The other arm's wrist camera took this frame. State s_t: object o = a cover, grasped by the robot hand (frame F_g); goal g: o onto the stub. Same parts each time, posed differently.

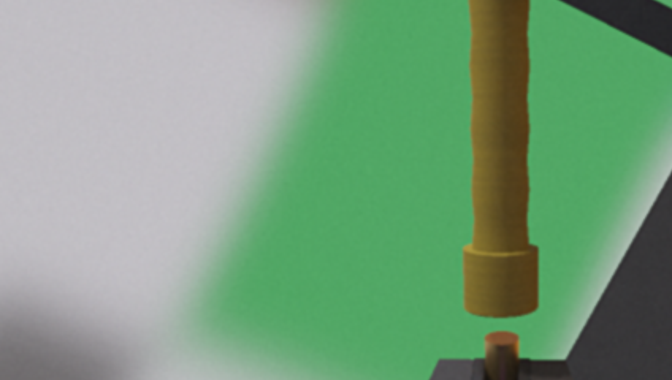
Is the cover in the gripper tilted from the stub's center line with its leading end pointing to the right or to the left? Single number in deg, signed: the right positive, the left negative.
0

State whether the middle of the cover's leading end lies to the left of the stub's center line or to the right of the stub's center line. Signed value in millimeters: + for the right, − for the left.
0

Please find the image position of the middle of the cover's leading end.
(501, 308)

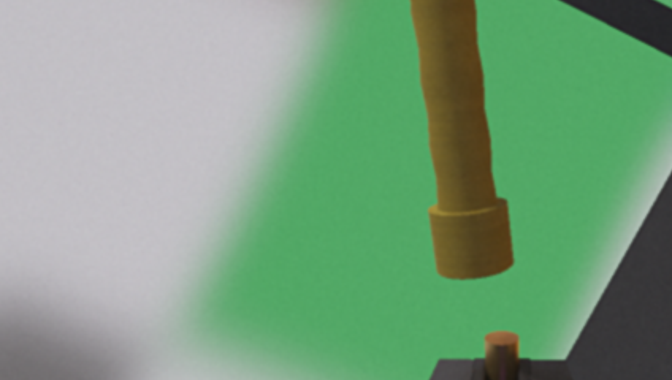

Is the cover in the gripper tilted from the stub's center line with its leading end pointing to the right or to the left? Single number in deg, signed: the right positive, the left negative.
6

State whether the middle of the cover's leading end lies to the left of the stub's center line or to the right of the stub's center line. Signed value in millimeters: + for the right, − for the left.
-4

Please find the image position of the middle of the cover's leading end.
(475, 267)

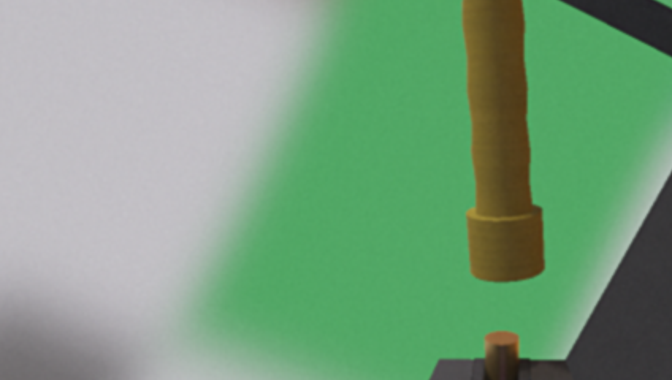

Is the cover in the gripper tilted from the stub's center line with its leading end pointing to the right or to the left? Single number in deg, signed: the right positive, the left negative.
3

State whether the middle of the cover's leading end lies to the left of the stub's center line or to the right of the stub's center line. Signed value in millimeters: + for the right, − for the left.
1

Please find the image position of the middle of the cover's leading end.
(507, 270)
